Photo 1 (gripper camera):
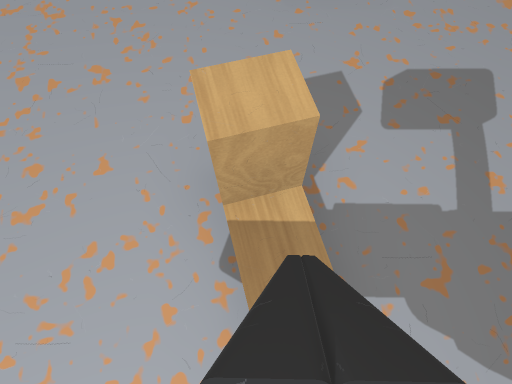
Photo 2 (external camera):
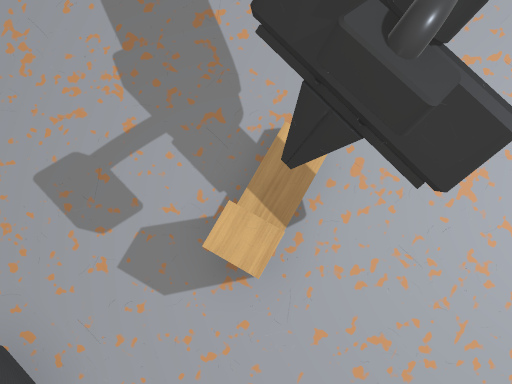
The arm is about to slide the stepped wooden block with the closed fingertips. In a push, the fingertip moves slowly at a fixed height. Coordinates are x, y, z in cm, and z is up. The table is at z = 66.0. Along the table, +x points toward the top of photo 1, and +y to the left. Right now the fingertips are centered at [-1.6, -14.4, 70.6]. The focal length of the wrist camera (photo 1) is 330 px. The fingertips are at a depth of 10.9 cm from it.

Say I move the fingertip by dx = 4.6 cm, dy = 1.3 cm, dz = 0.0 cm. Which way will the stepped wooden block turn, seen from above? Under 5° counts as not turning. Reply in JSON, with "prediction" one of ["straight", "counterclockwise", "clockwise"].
{"prediction": "straight"}

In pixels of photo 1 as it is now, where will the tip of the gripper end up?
[260, 150]

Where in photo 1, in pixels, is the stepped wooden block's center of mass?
[264, 192]

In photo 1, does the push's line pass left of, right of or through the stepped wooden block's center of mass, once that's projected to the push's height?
Through it

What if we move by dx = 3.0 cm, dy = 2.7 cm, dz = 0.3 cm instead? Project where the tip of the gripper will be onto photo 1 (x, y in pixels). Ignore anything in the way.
[221, 184]

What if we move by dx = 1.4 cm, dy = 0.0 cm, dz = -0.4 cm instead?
[296, 232]

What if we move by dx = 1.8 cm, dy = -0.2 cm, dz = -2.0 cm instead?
[296, 235]
